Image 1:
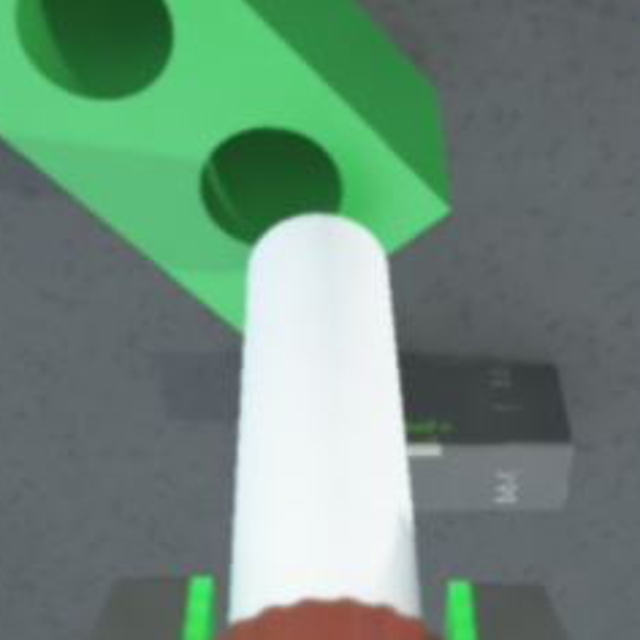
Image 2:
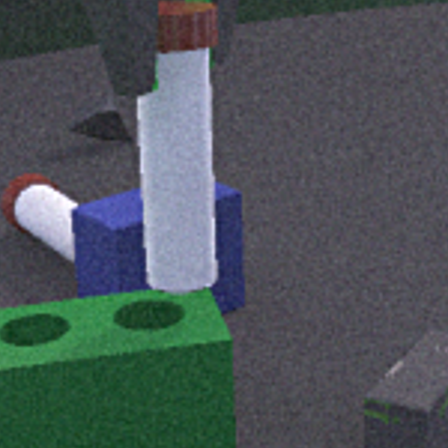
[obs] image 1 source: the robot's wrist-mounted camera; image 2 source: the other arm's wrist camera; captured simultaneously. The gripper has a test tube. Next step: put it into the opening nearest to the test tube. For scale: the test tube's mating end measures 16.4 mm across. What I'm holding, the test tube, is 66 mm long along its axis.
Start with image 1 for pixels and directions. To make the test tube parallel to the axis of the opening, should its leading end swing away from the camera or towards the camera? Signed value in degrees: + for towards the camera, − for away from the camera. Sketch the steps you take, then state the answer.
If it were straight, the test tube would be seen about 36° from end-on
It's seen about 35° from end-on
Its rear end leans 36 - 35 = 1° towards the camera, so its leading end points away from the camera
=> 1

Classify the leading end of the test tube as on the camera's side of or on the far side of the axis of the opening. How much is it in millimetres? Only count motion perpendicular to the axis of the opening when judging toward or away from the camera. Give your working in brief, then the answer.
Image 1: leading end at (317, 268), opening at (271, 190)
Image 2: leading end at (182, 282), opening at (149, 314)
Let g be the gap along the axis, d the offset away from image 1's camera, and s the offset to the right in image 1
s ≈ 6.2 mm
In image 1 it looks 8.7 mm out along the axis: 0.54 g + 0.84 d - 0.03 s = 8.7
In image 2 it looks 7.2 mm out along the axis: 0.91 g - 0.28 d + 0.32 s = 7.2
Solving: g = 7.5 mm, d = 5.8 mm
=> 5.8 mm to the far side

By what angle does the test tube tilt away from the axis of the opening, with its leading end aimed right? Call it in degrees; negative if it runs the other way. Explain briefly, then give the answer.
Leading end at (317, 268)
50 mm back along its center line: (325, 599)
If it were straight, that would be at (305, 606)
The difference has a component of 19.4 px right
At about 11.45 px/mm, that's 19.4 / 11.45 = 1.7 mm
Its rear end leans asin(1.7 / 50) = 2° that way, so its leading end points left
=> -2
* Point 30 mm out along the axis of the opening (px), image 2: (141, 198)
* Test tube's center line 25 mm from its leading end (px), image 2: (177, 182)
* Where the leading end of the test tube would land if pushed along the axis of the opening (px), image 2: (183, 310)
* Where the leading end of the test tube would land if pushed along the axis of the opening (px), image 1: (319, 232)

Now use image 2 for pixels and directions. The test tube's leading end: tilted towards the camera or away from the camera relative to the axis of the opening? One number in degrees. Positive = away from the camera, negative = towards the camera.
-2

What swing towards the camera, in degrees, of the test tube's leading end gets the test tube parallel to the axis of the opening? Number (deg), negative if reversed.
-2
